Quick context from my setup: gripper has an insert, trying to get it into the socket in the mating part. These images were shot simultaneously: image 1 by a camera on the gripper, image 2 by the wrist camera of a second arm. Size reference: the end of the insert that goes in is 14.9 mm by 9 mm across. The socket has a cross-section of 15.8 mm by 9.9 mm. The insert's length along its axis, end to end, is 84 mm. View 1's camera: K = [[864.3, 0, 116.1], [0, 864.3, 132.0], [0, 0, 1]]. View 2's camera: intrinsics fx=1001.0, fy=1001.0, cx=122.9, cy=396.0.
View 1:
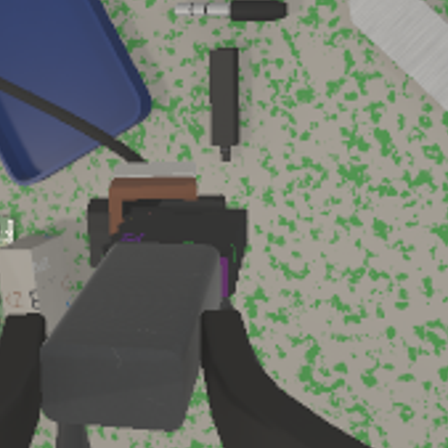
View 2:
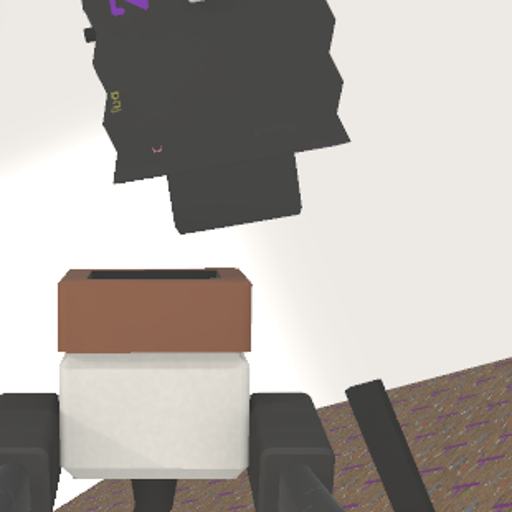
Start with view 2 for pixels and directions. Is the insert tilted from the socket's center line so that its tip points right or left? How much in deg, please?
9 degrees right
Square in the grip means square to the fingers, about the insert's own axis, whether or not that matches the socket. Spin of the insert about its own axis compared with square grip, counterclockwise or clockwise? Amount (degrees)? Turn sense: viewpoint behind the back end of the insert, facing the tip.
2 degrees counterclockwise
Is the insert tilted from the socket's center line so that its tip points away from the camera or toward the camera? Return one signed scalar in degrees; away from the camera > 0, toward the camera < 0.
-1
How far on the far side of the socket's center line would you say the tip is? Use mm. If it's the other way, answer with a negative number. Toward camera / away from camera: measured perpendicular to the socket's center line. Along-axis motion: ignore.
2.4
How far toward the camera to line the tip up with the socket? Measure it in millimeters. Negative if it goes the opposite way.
2.4
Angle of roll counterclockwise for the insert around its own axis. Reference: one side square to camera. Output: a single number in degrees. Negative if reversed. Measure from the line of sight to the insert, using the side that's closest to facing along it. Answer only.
5
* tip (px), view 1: [193, 217]
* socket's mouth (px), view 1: [153, 217]
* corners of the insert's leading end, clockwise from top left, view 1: [164, 200], [221, 200], [222, 234], [165, 232]
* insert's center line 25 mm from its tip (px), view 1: [175, 252]
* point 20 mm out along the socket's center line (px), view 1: [150, 246]
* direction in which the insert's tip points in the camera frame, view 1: [0.24, -0.22, 0.95]
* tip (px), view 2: [236, 223]
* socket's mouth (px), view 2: [154, 274]
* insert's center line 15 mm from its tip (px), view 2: [218, 98]
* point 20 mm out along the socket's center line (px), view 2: [154, 103]
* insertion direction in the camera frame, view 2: [0.01, 0.97, 0.22]
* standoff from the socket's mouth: 5.9 mm
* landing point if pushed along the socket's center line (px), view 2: [235, 272]
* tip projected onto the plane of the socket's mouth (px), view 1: [193, 209]
